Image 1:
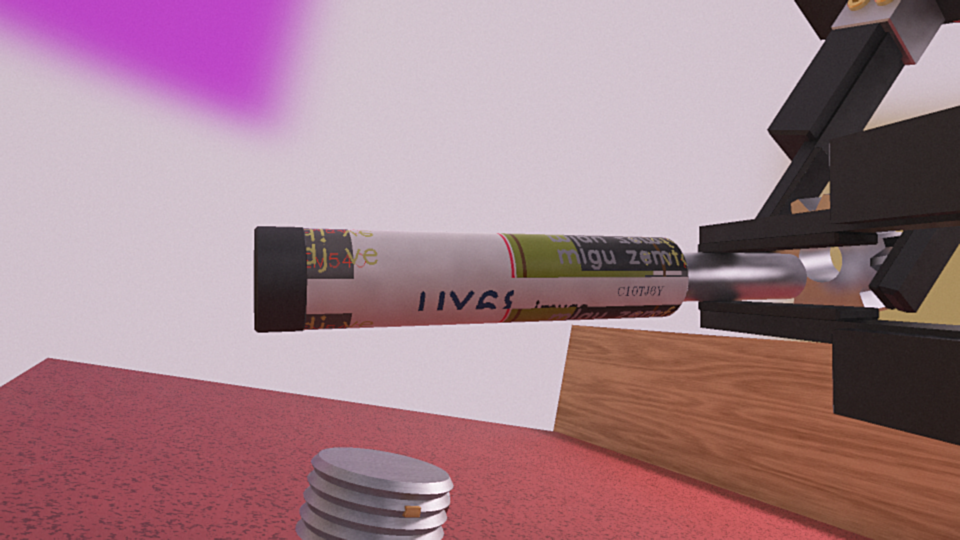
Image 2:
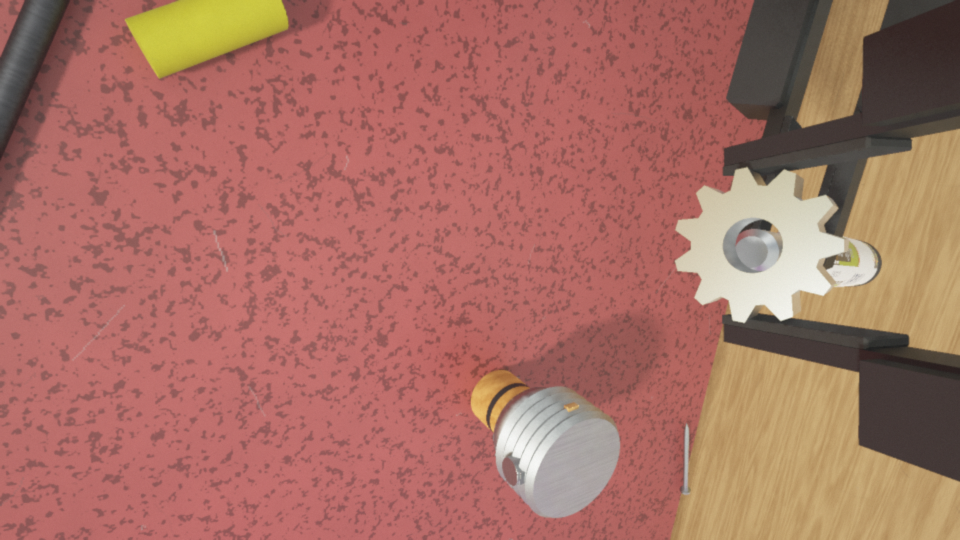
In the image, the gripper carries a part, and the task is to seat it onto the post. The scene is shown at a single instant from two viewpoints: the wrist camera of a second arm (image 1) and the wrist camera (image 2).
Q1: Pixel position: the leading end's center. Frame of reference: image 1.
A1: (819, 259)

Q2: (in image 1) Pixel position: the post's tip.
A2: (792, 276)

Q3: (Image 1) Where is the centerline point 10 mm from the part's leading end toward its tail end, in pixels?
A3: (846, 255)

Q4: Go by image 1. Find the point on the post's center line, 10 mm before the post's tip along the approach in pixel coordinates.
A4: (820, 276)

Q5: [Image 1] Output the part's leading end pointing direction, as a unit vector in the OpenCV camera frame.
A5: [-0.92, 0.12, -0.38]

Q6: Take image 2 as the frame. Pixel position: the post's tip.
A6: (750, 252)

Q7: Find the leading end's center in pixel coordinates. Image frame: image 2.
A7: (763, 245)

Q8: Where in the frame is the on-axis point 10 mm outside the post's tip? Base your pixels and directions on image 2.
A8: (736, 250)

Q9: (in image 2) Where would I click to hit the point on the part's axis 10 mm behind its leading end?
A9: (753, 245)

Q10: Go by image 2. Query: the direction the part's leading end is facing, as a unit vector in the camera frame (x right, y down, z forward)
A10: [0.59, -0.04, 0.80]

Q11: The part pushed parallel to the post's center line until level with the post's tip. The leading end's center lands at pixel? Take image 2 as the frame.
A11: (772, 246)

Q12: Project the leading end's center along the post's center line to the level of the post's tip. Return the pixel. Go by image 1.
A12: (800, 259)

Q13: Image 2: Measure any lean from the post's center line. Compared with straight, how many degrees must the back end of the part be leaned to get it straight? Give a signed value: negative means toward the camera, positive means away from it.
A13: +7°

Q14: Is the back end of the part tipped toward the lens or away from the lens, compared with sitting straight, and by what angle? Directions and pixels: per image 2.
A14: Toward the lens, 7°

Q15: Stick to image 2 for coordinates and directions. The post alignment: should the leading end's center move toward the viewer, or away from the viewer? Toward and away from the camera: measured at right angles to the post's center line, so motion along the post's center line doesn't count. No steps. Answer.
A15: Away
